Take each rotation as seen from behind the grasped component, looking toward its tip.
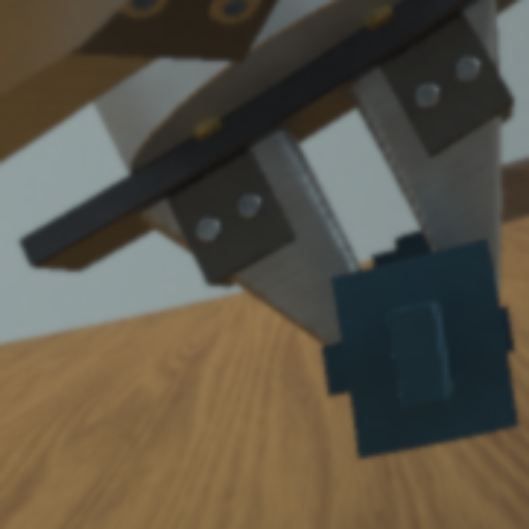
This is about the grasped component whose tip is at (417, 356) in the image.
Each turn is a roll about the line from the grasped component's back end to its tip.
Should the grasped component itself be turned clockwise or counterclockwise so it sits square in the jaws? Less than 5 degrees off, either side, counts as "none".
Clockwise

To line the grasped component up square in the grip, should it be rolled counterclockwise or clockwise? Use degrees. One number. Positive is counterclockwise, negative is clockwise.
-16
